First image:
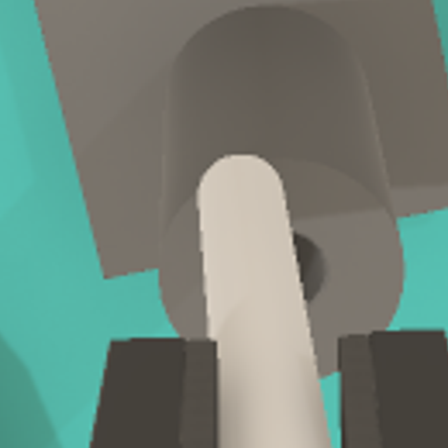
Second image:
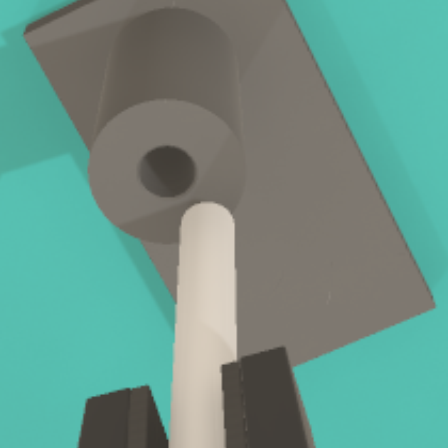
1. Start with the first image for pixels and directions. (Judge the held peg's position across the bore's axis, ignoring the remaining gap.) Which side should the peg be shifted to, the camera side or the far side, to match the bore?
The far side, 9 mm.
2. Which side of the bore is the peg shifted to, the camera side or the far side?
The camera side, 9 mm.
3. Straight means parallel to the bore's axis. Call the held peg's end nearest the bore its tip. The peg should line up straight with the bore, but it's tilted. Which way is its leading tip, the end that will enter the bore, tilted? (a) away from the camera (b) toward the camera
a
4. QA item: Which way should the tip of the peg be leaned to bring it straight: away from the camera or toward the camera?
The tip should be leaned 3° toward the camera.
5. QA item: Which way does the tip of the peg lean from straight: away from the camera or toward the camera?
The tip leans 3° away from the camera.
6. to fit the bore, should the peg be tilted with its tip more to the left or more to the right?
right
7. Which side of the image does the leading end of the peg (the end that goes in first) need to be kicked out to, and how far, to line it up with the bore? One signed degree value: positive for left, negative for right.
-2°
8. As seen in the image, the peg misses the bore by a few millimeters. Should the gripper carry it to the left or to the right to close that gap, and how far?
To the right, 3 mm
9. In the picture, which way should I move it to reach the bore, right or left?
right
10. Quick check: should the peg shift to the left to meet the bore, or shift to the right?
It should shift to the right.
